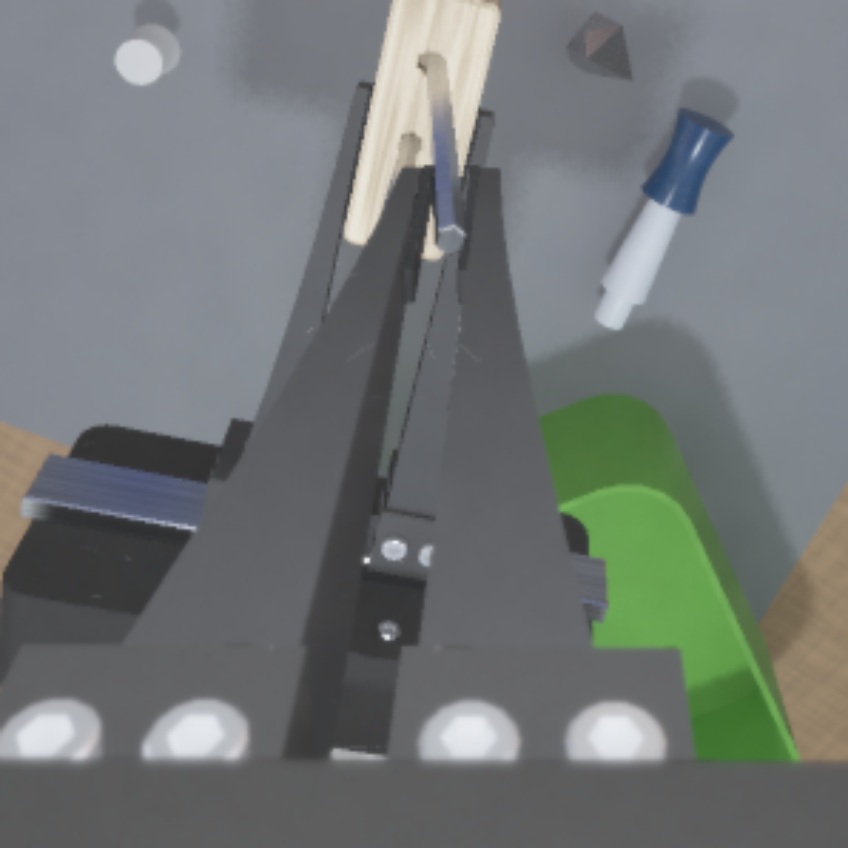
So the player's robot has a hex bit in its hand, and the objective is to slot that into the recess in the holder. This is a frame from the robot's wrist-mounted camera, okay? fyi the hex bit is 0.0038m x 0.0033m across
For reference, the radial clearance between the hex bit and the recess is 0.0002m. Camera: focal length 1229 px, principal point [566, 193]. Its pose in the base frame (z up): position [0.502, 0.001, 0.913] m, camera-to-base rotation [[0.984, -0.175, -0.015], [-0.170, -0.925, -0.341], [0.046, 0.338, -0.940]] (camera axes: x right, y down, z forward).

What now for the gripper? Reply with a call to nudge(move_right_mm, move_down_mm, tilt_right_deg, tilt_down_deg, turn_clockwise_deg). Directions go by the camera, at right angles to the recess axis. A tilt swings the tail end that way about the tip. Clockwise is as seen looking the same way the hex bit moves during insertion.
nudge(-1.4, 0.1, -4, -1, 0)
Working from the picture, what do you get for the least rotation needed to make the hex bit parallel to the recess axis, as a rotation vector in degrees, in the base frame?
[-2, -4, 0]
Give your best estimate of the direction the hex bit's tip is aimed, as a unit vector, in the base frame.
[-0.07, 0.01, -1.00]
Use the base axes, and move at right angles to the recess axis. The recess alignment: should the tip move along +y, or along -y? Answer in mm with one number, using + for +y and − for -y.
0
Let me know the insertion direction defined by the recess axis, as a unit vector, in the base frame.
[0.00, -0.02, -1.00]
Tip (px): [436, 62]
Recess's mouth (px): [428, 63]
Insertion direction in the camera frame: [-0.05, -0.32, 0.95]
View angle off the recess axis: 13°
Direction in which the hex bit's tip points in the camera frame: [-0.12, -0.34, 0.93]
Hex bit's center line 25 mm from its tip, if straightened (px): [427, 97]
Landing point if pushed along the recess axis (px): [436, 62]
